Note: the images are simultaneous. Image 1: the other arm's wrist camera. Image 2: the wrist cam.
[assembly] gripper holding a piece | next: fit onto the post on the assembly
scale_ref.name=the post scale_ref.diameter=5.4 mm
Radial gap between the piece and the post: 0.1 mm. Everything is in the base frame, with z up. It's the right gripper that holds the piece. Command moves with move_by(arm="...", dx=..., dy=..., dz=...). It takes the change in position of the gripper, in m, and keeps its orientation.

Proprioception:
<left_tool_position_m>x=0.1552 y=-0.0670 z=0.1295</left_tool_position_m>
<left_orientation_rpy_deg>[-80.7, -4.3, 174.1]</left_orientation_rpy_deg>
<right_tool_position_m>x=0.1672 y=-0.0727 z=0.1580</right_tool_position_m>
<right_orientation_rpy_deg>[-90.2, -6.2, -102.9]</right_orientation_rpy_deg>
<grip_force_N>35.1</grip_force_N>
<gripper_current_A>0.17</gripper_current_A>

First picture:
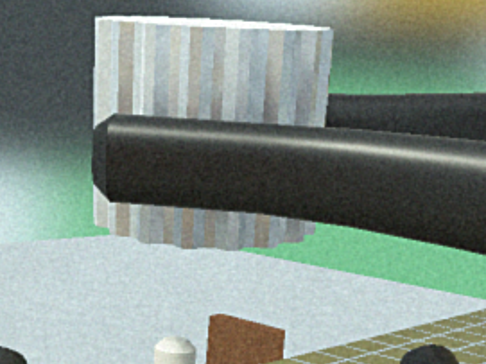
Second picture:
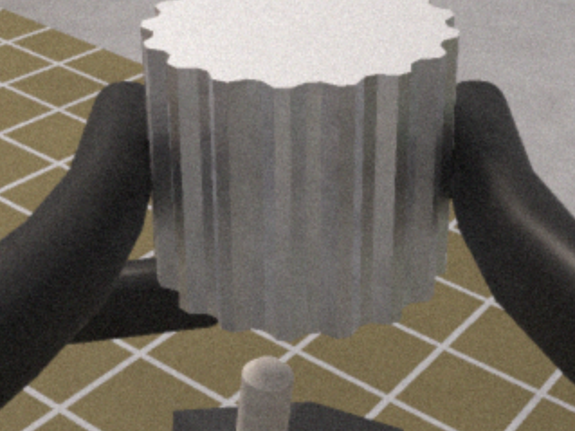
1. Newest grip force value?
35.1 N
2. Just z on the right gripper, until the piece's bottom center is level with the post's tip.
move_by(arm="right", dx=0.0000, dy=0.0000, dz=-0.0152)
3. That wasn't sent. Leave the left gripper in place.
move_by(arm="left", dx=0.0000, dy=0.0000, dz=0.0000)
